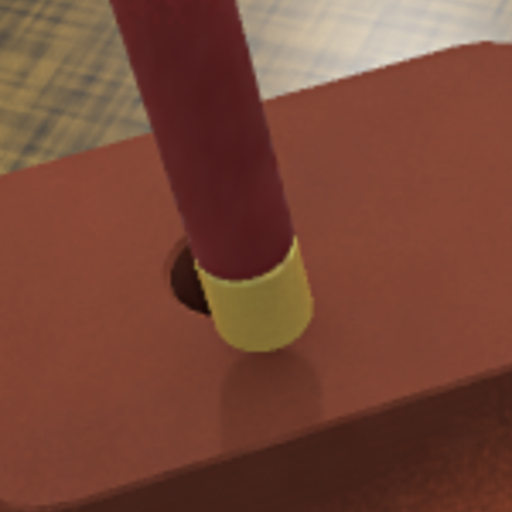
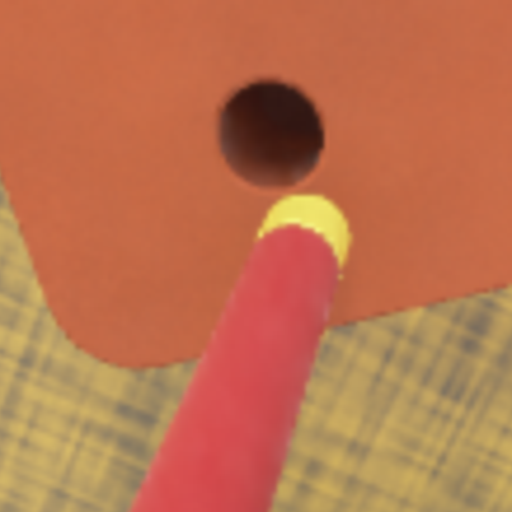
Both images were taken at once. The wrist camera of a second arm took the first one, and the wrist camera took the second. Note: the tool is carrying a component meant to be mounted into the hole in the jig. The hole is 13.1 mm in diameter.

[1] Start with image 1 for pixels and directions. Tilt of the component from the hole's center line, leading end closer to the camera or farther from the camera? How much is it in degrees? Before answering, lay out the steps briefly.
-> Leading end at [265, 316]
30 mm back along its center line: [212, 132]
If it were straight, that would be at [219, 116]
The difference has a component of 14.1 px closer to the camera
At about 7.35 px/mm, that's 14.1 / 7.35 = 1.9 mm
Its rear end leans asin(1.9 / 30) = 4° that way, so its leading end points farther from the camera
So: 4° farther

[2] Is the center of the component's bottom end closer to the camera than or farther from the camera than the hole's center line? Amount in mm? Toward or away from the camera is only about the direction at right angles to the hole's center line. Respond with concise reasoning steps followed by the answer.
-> Leading end at [265, 316], hole at [227, 267]
Gap along the axis ≈ 3.9 mm
Pushed straight in, it lands at [270, 339]
Its miss has a component of 79.9 px closer to the camera
Scale that way ≈ 6.83 px/mm
Offset = 79.9 / 6.83 = 11.7 mm
So: 11.7 mm closer

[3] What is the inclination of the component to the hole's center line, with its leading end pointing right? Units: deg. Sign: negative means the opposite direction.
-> +2
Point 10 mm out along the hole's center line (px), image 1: [212, 206]
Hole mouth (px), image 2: [270, 137]
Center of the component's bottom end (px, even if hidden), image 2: [307, 234]
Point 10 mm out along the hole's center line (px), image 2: [260, 151]
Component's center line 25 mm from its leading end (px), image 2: [282, 300]
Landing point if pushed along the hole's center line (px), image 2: [310, 227]
